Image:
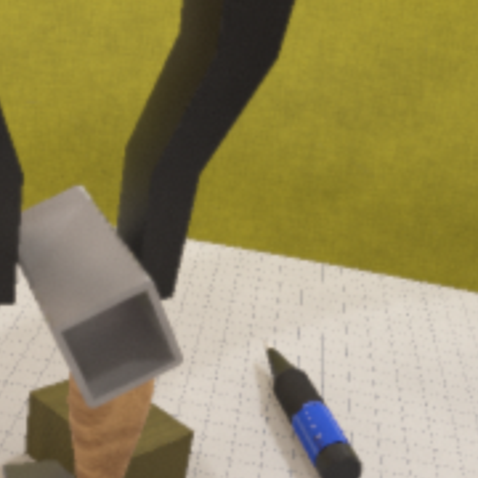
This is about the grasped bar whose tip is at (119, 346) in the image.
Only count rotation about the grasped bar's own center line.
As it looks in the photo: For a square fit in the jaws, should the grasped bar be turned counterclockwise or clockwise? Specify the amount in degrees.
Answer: 28 deg clockwise
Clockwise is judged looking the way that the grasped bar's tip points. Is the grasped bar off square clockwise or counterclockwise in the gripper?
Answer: clockwise
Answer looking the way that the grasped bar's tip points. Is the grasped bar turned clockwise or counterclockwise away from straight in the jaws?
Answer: clockwise
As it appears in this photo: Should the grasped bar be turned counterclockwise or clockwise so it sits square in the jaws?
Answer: clockwise
